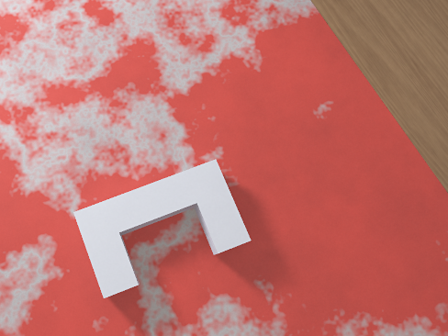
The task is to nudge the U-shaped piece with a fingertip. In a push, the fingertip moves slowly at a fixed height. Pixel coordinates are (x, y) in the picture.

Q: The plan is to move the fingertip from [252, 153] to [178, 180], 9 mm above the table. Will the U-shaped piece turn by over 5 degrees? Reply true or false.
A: true
